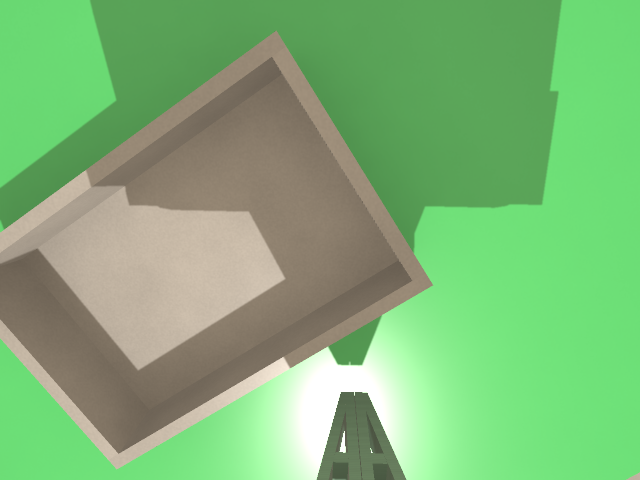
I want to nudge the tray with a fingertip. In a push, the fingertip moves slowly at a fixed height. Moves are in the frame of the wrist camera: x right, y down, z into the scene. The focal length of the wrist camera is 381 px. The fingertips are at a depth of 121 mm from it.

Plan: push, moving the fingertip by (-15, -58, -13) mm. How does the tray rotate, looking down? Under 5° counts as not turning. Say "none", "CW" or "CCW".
CCW
